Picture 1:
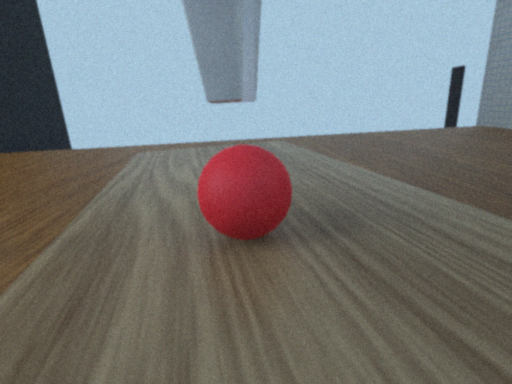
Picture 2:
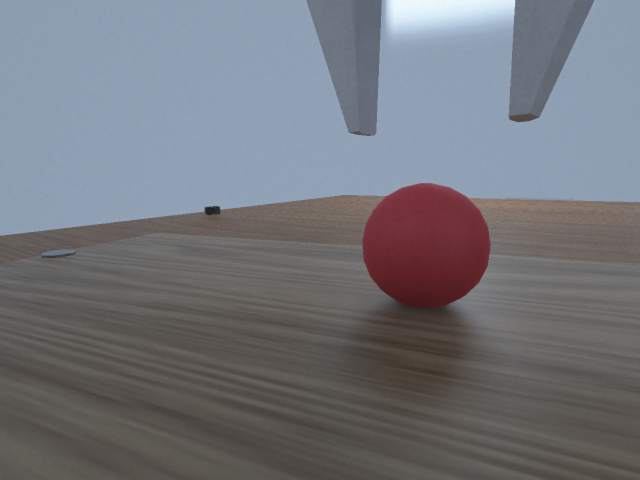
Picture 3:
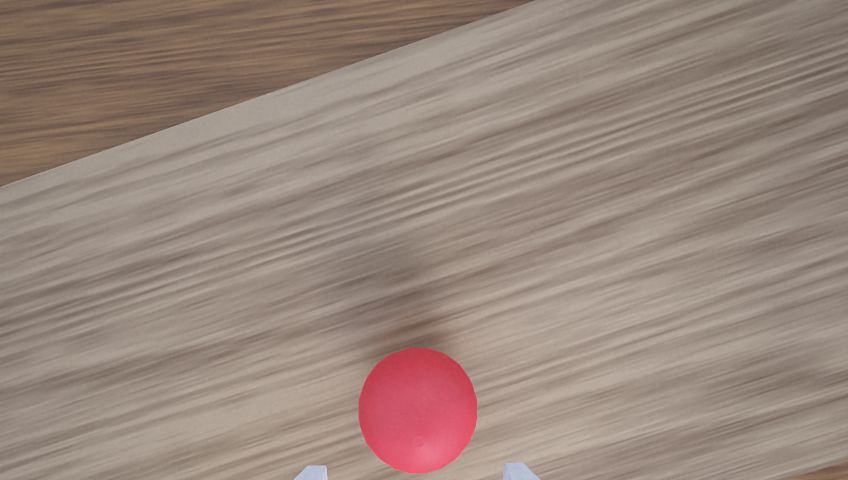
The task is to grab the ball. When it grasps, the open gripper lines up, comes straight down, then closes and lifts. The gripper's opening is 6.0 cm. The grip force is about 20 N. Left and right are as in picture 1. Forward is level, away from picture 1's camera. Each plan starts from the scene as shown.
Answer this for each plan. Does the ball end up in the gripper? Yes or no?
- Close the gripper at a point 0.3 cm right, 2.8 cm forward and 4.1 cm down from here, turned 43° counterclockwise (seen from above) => No
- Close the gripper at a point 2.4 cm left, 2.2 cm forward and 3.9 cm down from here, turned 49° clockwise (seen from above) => No
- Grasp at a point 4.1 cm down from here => Yes
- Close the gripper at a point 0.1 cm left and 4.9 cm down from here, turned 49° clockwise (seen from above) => Yes
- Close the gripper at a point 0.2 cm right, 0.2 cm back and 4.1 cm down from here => Yes
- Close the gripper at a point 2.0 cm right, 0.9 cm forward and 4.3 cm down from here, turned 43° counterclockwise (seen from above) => No
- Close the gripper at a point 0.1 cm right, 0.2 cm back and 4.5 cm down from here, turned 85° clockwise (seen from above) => Yes
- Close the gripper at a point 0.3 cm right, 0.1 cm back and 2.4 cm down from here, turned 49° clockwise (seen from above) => No
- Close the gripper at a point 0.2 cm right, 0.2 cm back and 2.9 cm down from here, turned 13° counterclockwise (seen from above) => No
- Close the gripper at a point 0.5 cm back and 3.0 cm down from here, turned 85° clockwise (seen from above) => No
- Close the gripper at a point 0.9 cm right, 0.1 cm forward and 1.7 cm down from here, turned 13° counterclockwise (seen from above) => No
